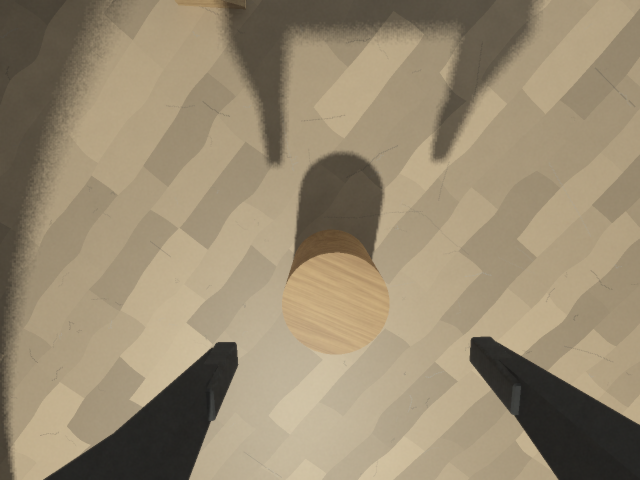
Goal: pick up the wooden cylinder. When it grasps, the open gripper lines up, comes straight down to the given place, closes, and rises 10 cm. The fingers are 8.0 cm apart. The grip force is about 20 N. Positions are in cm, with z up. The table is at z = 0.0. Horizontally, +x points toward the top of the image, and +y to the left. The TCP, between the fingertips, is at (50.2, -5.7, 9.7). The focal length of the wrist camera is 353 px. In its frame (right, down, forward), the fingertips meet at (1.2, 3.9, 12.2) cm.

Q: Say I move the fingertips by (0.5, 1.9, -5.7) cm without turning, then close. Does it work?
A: Yes
